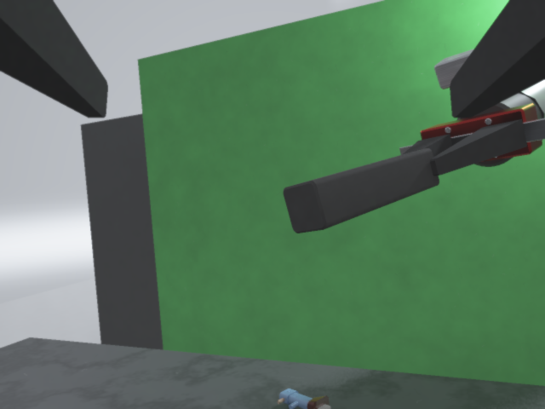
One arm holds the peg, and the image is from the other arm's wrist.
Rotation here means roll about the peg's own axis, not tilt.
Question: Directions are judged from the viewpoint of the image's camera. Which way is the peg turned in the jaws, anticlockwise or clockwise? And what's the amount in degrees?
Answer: 4 degrees anticlockwise
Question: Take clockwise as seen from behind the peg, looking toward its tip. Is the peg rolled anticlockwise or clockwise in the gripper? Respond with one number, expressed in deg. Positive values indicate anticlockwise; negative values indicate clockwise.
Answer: -4
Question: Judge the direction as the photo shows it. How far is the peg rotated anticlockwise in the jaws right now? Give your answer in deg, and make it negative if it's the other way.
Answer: 4
